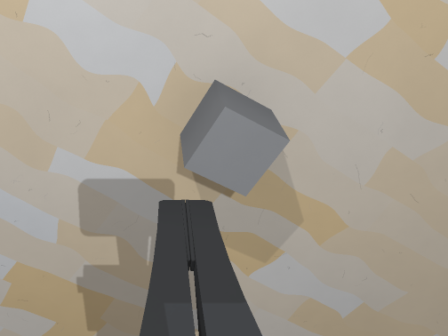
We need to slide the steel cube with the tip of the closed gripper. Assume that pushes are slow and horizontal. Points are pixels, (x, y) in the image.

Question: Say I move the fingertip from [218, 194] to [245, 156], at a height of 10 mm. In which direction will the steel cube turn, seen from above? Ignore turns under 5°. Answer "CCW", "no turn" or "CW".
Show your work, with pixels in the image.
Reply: In the image, it goes mostly up.
The center of mass is at [230, 137]. Projected to the push's height, it's at [227, 128].
The push's line passes right of the center of mass.
Pushing up, right of the center of mass, turns it counterclockwise.
Answer: CCW
